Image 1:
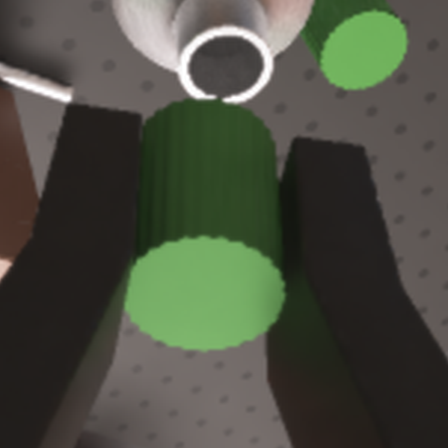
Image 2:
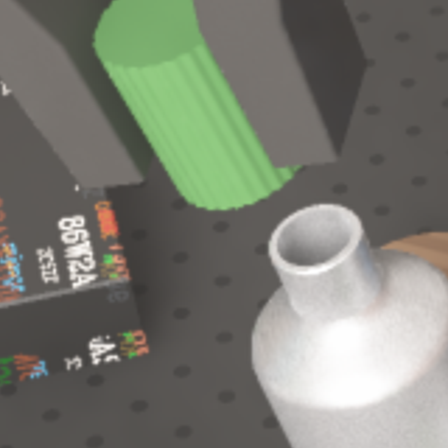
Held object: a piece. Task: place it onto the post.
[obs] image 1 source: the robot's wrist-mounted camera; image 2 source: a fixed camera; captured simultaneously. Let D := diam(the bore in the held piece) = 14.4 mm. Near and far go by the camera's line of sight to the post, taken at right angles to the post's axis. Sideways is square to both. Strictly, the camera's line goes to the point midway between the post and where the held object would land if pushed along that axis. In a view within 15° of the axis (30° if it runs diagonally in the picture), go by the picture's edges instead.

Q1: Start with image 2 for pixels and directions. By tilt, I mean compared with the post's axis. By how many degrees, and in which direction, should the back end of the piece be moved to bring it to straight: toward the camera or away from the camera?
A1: 2.5°, toward the camera
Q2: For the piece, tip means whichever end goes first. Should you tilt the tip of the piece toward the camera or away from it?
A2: away
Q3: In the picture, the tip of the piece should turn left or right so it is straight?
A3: left
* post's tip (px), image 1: (225, 67)
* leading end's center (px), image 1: (203, 155)
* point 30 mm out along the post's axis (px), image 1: (247, 211)
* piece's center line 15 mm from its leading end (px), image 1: (203, 232)
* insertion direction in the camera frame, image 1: [-0.08, -0.70, 0.71]
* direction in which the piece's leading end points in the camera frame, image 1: [0.00, -0.69, 0.72]
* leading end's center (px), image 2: (242, 159)
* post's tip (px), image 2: (314, 237)
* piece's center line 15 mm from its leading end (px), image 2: (197, 79)
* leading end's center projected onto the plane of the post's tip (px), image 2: (283, 248)
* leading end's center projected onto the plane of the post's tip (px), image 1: (194, 74)
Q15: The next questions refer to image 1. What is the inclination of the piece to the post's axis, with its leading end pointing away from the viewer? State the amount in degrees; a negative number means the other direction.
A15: 1.6
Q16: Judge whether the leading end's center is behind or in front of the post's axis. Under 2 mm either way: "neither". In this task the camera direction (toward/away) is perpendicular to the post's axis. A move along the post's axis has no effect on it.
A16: neither
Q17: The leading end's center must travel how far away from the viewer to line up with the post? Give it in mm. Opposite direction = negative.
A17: -0.6
